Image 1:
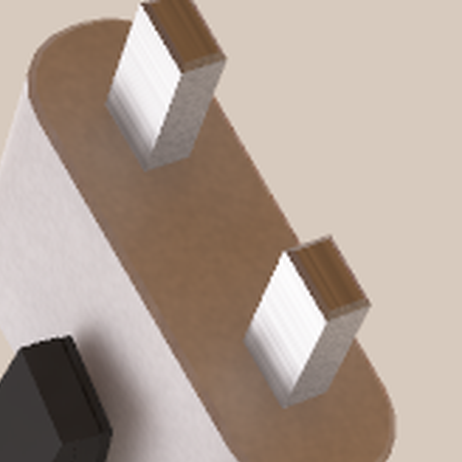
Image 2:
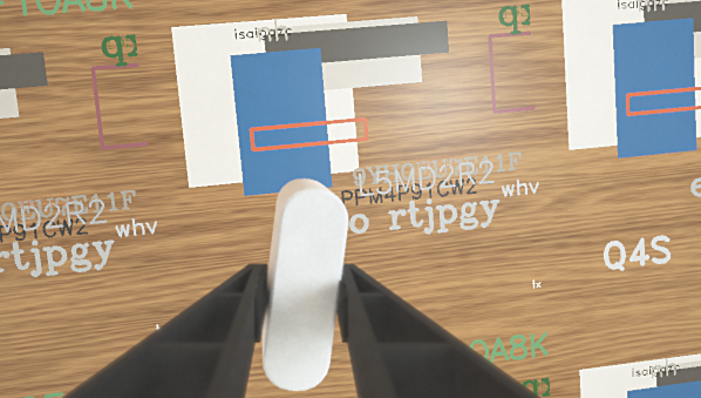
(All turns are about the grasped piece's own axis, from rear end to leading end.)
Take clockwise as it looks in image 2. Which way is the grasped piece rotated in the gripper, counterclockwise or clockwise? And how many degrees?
Clockwise, 7.1°

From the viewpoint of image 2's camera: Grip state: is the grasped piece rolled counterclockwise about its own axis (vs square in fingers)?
No

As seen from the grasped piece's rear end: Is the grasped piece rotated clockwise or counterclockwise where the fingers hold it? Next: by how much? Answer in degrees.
Clockwise, 7.1°

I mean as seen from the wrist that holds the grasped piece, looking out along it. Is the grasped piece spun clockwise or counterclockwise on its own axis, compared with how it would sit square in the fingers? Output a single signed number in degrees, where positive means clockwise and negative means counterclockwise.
7.1
